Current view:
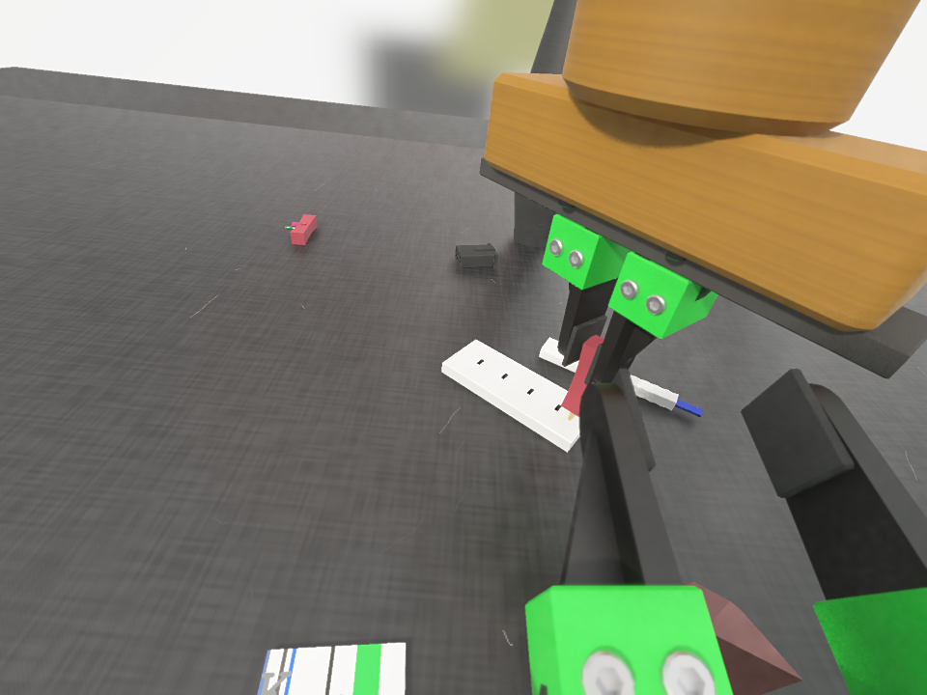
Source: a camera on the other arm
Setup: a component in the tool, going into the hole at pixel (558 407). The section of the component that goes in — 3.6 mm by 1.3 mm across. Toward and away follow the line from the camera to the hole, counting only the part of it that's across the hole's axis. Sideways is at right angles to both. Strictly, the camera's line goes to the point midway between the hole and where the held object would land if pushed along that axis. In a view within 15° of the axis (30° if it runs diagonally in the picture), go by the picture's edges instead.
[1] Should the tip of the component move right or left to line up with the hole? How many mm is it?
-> 5.7 mm left
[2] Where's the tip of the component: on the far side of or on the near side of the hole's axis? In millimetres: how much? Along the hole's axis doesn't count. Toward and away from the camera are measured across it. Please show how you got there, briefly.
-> Bottom at (570, 417), hole at (558, 407)
Gap along the axis ≈ 0.2 mm
Pushed straight in, it lands at (570, 418)
Its miss has a component of 5.1 px to the near side
Scale that way ≈ 1.81 px/mm
Offset = 5.1 / 1.81 = 2.8 mm
Answer: 2.8 mm to the near side
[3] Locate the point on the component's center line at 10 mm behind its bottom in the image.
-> (578, 398)
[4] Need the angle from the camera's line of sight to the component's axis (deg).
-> 48
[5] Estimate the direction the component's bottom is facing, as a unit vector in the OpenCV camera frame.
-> [-0.12, 0.80, 0.58]
